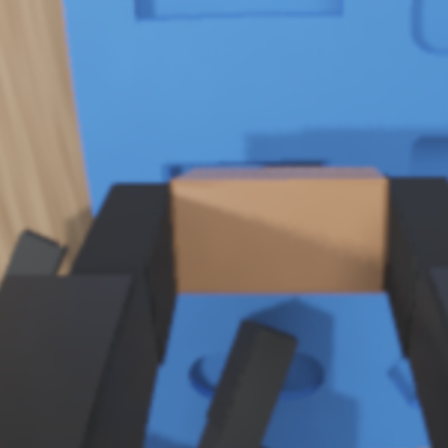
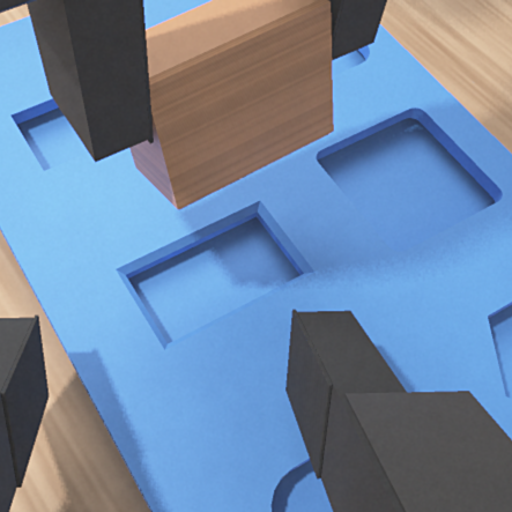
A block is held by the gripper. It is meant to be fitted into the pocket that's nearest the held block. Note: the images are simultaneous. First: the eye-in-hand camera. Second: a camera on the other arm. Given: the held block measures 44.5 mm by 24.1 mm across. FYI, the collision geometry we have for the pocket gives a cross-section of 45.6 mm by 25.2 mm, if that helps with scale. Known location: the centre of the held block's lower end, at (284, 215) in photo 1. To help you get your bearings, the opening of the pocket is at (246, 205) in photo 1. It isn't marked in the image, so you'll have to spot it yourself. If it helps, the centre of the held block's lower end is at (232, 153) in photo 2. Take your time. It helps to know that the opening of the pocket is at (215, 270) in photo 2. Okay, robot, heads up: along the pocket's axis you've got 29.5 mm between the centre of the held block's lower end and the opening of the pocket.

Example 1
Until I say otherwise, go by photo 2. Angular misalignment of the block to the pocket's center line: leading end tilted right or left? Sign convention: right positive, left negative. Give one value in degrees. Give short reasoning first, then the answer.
Leading end at (232, 153)
30 mm back along its center line: (212, 32)
If it were straight, that would be at (244, 52)
The difference has a component of 35.3 px left
At about 4.69 px/mm, that's 35.3 / 4.69 = 7.5 mm
Its rear end leans asin(7.5 / 30) = 14° that way, so its leading end points right
=> +14

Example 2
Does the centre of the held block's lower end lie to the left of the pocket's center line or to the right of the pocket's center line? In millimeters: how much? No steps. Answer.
Right, 1.0 mm

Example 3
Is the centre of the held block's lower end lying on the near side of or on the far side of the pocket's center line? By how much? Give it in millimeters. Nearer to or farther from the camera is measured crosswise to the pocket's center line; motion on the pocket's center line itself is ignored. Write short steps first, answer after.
Photo 2: leading end at (232, 153), pocket at (215, 270)
Photo 1: leading end at (284, 215), pocket at (246, 205)
Let g be the gap along the axis, d the offset away from photo 2's camera, and s the offset to the right in photo 2
s ≈ 1.0 mm
In photo 2 it looks 30.0 mm out along the axis: 0.52 g + 0.85 d = 30.0
In photo 1 it looks 1.8 mm out along the axis: 0.48 g - 0.75 d + 0.45 s = 1.8
Solving: g = 29.6 mm, d = 17.2 mm
=> Far side, 17.2 mm

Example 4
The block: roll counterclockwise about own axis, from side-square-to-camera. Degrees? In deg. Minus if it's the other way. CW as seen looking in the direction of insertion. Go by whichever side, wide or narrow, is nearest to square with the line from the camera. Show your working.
Across its leading end, its midline runs from (160, 189) to (301, 118)
Square to the camera, that would run from (151, 170) to (316, 135)
So it's rolled about 26° counterclockwise
=> +26

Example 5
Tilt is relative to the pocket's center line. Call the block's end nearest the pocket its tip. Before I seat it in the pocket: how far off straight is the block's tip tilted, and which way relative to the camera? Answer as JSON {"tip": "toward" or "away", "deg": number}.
{"tip": "toward", "deg": 15}

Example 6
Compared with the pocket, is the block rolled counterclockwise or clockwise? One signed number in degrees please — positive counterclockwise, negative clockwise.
0

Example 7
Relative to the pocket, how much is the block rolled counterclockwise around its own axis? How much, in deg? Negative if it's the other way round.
0

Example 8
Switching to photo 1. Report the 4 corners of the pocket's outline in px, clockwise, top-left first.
(167, 169), (322, 165), (321, 239), (175, 242)

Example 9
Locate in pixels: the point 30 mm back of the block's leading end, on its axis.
(279, 237)

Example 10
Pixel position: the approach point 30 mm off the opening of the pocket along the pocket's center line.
(243, 260)

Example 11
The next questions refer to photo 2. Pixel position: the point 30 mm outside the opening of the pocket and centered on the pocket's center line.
(222, 206)

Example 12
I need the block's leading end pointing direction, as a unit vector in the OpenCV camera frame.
[0.21, 0.64, 0.74]

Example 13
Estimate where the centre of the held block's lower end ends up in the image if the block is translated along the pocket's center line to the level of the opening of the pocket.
(224, 222)

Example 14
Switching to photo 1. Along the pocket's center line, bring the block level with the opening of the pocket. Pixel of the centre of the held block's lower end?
(282, 165)

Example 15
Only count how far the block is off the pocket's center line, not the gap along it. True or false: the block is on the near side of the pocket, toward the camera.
True

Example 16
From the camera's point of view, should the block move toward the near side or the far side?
Toward the far side.
